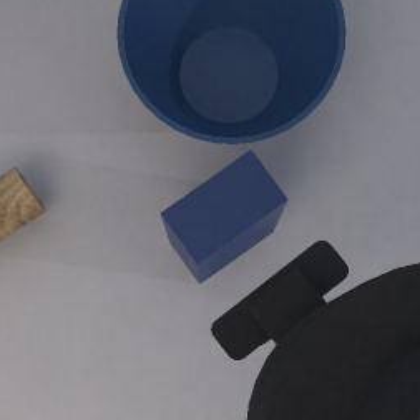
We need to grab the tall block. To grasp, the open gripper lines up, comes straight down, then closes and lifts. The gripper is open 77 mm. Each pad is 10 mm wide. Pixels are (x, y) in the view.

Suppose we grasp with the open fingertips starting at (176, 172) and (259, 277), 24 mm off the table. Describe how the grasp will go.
It's held firmly, and lifts cleanly.
